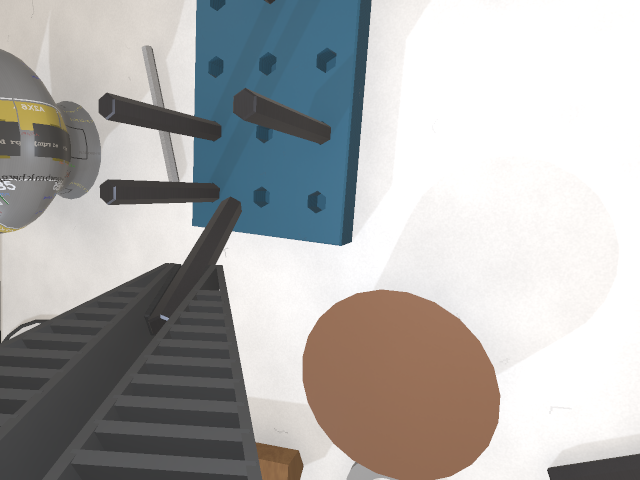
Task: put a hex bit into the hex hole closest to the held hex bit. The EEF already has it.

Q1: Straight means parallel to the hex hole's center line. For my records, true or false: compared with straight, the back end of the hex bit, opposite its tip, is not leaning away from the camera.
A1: True

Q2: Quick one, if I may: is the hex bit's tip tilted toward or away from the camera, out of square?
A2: Away

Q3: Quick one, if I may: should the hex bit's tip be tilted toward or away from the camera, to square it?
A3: Toward

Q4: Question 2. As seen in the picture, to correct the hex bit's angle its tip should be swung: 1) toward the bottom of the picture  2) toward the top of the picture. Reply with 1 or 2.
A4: 1

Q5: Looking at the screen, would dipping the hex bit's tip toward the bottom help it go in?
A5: Yes

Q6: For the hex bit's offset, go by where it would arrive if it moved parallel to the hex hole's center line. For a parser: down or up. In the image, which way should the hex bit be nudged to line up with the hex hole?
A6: up

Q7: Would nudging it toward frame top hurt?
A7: No
